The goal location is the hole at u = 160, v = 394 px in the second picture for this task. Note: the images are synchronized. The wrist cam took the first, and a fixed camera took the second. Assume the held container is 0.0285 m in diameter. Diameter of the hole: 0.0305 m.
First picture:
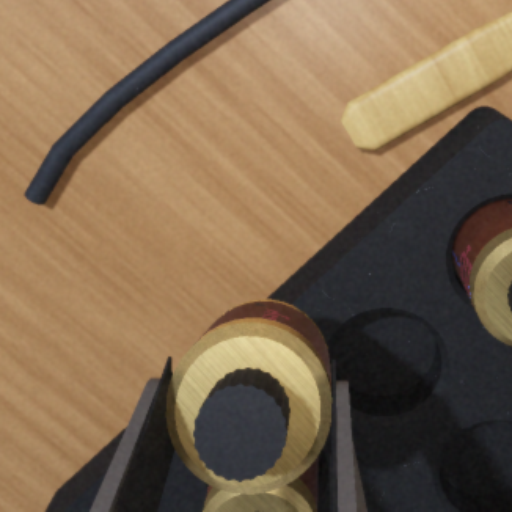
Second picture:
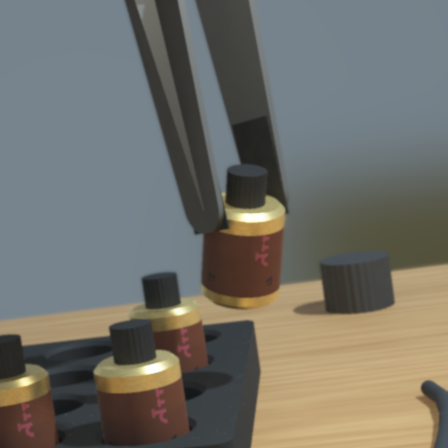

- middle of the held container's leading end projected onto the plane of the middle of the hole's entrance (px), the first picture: (275, 305)
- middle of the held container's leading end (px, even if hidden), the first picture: (264, 364)

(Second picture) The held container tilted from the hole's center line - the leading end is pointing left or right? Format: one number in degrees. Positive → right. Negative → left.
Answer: -10

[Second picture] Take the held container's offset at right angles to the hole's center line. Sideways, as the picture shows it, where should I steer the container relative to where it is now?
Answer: Further left

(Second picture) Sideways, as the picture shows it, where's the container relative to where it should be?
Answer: Too far right
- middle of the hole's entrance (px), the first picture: (385, 368)

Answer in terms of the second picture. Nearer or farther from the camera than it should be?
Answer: farther
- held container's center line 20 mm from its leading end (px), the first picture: (256, 387)
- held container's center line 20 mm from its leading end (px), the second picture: (242, 244)
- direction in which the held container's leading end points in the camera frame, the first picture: [-0.02, 0.10, 0.99]
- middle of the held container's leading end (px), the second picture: (239, 296)

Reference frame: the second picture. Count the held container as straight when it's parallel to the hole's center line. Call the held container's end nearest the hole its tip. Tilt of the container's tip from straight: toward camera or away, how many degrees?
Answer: Away, 13°

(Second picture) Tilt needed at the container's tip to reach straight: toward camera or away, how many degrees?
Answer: Toward, 13°
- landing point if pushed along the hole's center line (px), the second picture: (251, 378)
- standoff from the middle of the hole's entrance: 31 mm
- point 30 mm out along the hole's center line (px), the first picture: (395, 435)
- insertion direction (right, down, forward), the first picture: [-0.01, -0.19, 0.98]

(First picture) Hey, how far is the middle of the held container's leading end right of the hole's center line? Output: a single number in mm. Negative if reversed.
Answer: -29

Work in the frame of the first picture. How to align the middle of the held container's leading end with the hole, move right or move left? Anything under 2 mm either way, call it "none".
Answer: right

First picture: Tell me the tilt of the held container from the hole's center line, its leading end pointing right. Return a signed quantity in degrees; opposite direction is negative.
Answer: -1
